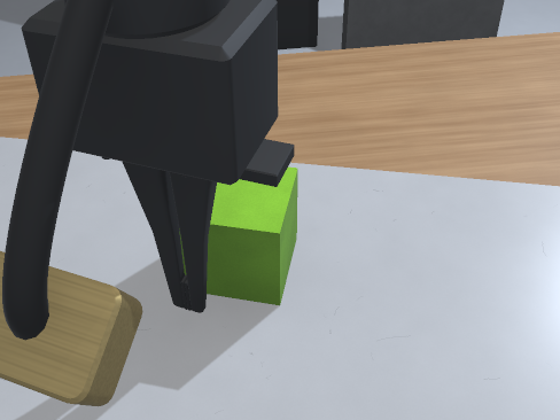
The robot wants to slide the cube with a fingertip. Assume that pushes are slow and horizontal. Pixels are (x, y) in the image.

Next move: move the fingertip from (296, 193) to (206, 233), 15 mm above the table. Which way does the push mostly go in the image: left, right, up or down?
left

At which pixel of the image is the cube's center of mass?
(241, 229)

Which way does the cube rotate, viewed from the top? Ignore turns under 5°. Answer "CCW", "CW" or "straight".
CCW
